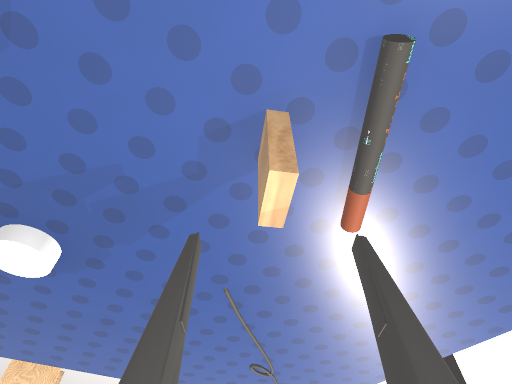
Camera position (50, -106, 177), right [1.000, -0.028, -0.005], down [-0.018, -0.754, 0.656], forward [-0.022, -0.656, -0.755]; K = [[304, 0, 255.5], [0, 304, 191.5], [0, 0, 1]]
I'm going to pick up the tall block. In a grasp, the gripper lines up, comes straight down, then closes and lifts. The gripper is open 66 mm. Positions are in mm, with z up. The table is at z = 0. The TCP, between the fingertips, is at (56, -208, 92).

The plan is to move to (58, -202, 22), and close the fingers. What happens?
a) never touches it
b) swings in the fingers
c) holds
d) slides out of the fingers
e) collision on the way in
c
